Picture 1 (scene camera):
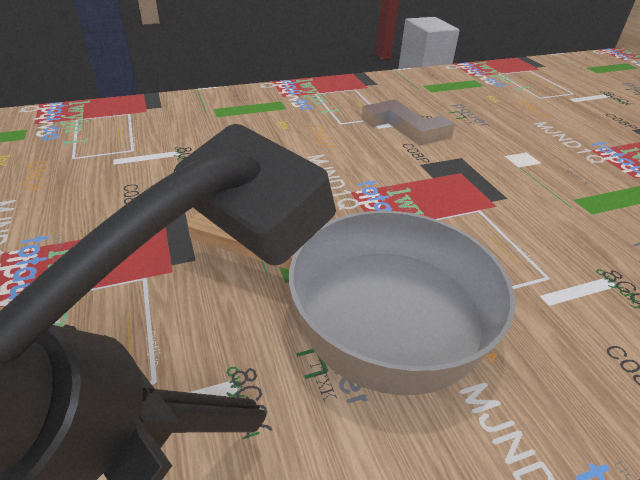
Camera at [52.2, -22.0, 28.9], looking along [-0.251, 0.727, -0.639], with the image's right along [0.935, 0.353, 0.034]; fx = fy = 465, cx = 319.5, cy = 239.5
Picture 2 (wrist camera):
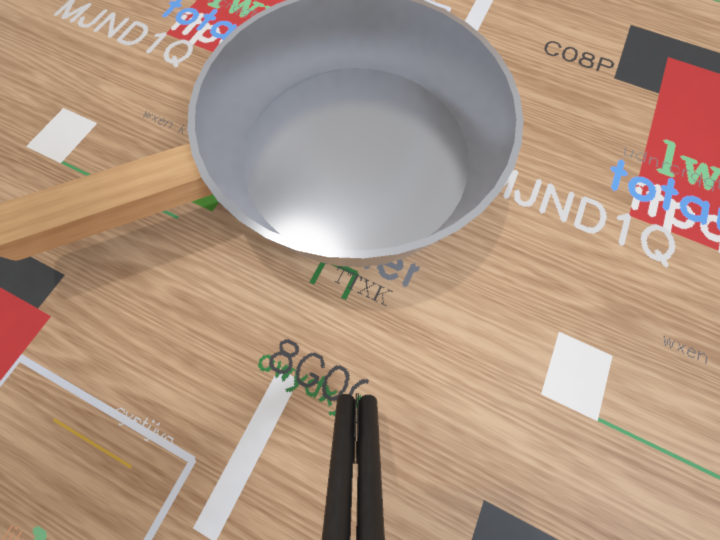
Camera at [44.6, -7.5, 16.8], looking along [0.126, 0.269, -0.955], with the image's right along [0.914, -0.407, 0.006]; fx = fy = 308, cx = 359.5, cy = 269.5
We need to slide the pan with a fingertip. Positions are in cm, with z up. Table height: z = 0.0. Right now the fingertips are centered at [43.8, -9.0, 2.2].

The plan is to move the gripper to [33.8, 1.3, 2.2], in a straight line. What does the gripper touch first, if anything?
Nothing
